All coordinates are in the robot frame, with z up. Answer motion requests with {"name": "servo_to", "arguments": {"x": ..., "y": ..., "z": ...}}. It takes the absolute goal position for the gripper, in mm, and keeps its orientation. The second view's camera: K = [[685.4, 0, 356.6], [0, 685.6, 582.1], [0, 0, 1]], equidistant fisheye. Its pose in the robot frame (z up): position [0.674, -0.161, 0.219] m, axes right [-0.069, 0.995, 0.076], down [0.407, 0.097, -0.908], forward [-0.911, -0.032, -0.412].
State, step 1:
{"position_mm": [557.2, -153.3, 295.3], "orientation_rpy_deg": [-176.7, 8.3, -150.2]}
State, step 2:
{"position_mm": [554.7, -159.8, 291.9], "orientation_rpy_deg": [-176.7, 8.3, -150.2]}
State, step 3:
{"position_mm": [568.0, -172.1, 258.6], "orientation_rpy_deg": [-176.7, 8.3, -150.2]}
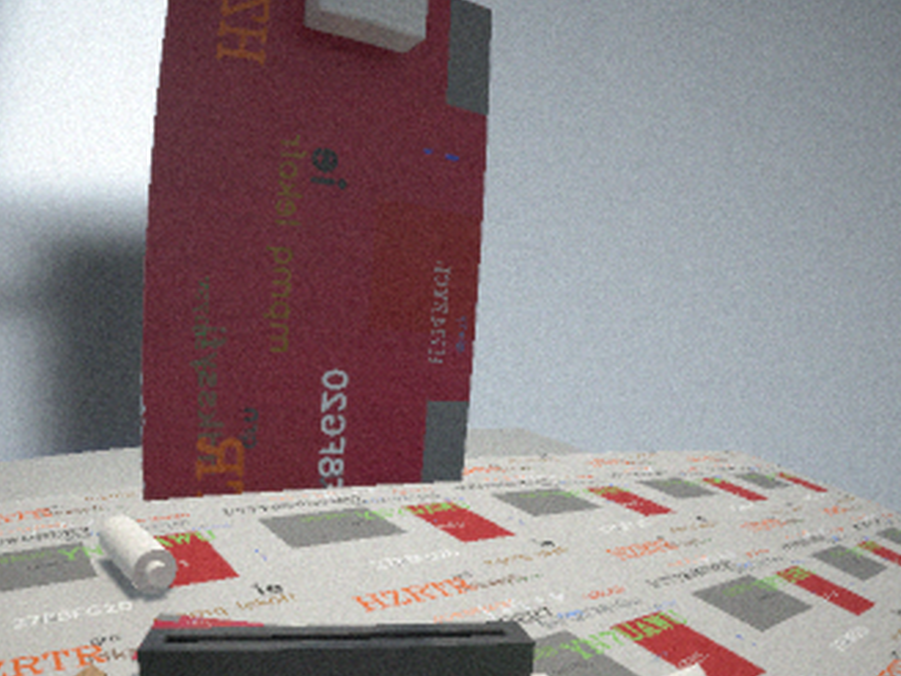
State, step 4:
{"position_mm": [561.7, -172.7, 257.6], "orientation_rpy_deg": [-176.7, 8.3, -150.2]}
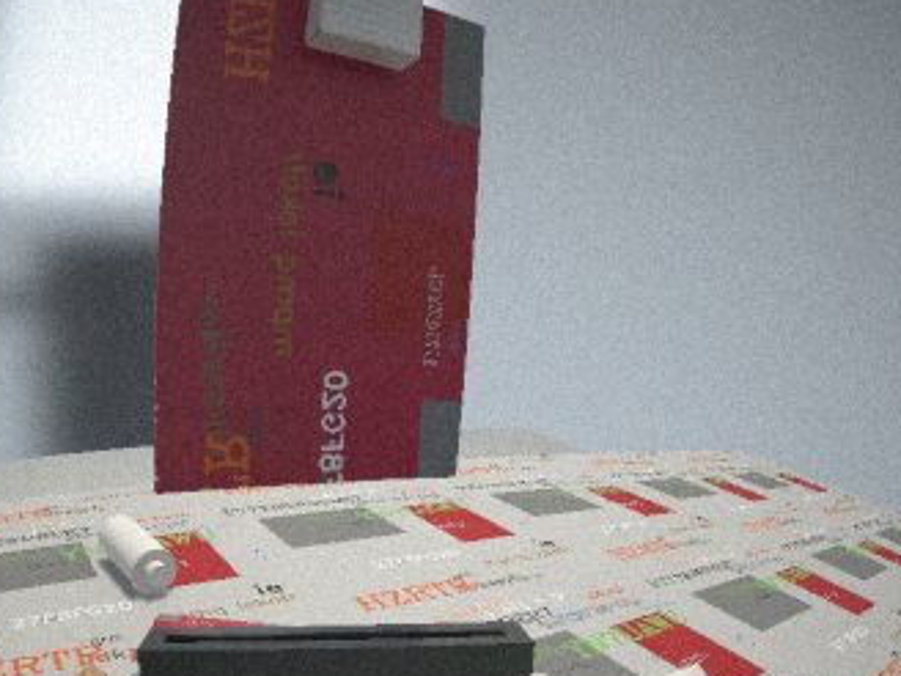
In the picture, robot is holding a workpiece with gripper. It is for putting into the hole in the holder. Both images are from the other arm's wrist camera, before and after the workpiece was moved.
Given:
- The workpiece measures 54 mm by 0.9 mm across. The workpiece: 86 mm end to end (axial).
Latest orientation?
[-176.7, 8.3, -150.2]

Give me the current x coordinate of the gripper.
561.7 mm

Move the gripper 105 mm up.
{"name": "servo_to", "arguments": {"x": 561.7, "y": -172.7, "z": 362.6}}

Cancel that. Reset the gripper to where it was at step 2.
{"name": "servo_to", "arguments": {"x": 554.7, "y": -159.8, "z": 291.9}}
